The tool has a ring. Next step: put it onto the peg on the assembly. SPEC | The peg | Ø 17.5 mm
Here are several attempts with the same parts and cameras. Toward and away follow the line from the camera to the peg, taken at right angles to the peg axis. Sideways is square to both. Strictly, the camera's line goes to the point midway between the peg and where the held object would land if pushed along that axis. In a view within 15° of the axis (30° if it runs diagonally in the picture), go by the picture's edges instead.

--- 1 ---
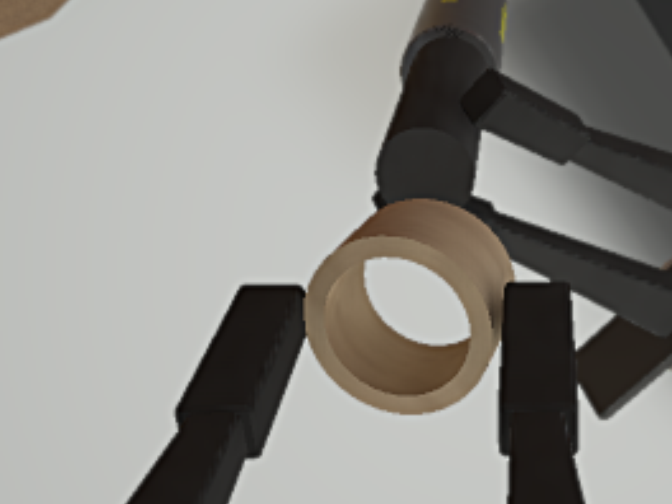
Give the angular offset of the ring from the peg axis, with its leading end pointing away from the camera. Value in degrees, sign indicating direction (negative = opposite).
4
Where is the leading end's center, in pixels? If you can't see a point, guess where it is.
[429, 283]
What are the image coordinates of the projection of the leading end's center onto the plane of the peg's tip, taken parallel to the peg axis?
[445, 199]

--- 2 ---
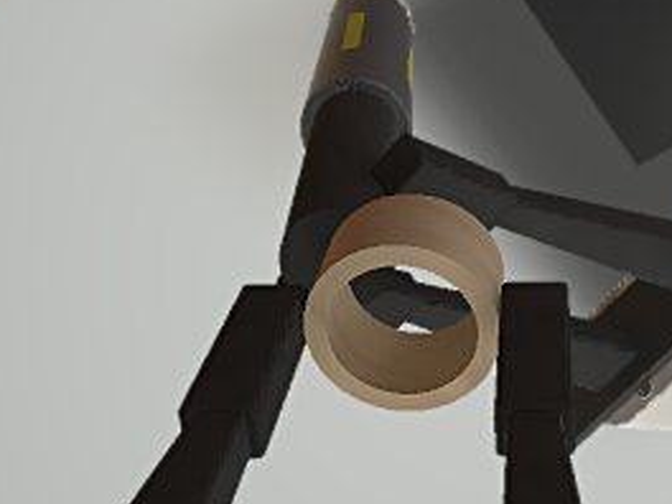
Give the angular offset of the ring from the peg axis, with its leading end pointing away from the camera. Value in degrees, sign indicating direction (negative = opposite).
-1
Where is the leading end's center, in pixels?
[415, 274]
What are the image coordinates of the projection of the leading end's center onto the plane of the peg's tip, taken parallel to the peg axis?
[415, 260]

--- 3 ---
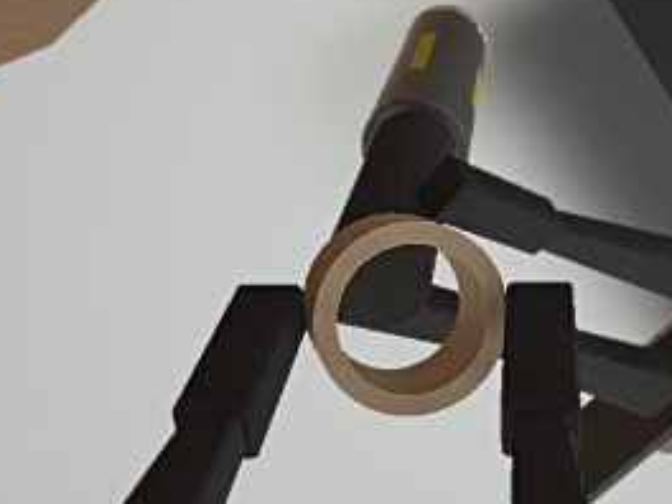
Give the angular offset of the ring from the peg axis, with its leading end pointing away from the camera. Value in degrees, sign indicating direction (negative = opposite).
25
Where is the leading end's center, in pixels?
[392, 301]
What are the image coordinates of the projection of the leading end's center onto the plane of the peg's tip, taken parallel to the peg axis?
[398, 278]

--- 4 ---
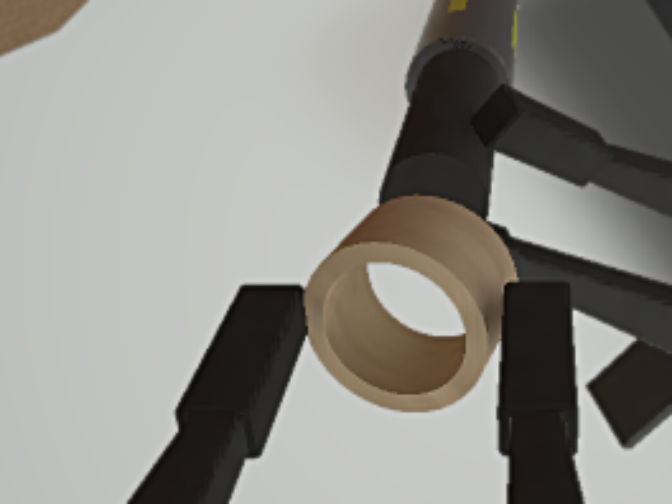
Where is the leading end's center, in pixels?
[432, 277]
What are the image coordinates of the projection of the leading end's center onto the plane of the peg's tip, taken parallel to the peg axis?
[439, 237]

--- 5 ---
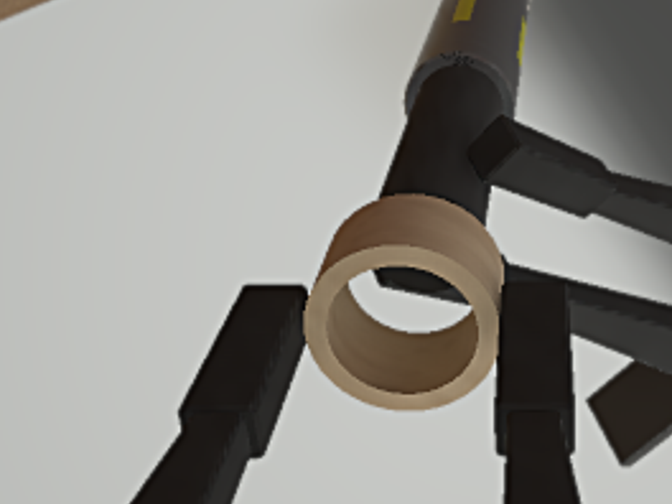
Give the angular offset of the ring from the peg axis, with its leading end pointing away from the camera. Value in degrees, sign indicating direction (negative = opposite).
2
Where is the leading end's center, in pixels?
[415, 274]
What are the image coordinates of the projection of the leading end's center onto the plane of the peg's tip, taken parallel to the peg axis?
[418, 263]

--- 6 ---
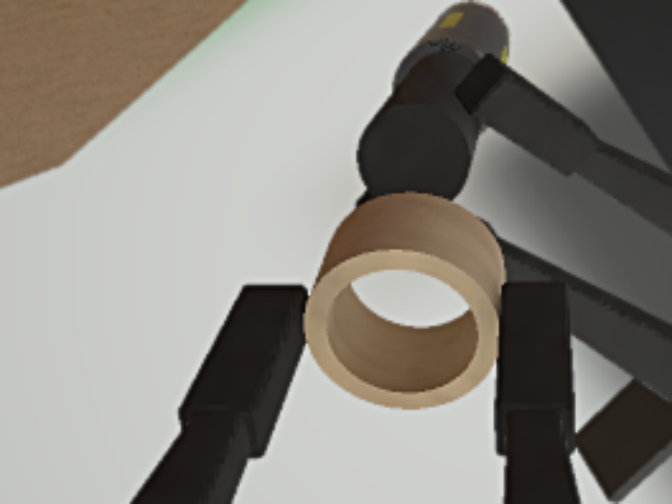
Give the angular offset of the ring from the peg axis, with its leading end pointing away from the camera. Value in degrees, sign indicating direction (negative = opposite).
-11
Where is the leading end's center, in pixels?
[415, 270]
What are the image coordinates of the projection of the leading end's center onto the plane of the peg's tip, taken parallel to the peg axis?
[423, 249]

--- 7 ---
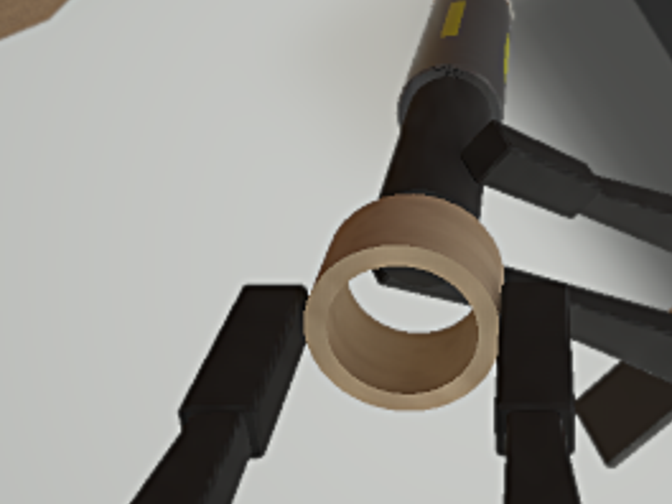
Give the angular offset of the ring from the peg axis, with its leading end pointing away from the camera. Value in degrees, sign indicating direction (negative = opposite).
0
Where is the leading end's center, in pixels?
[415, 274]
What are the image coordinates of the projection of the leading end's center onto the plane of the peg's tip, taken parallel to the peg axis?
[422, 239]

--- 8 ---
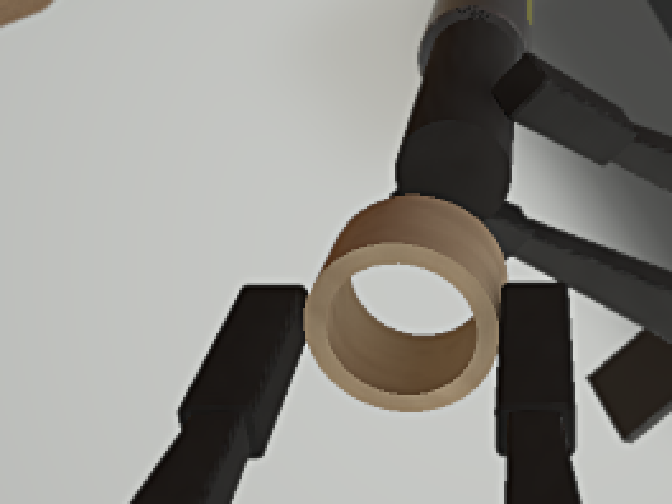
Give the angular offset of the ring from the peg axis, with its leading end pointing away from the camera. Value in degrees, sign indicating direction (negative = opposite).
1
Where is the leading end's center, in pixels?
[418, 276]
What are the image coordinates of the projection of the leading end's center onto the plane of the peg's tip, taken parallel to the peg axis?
[423, 253]
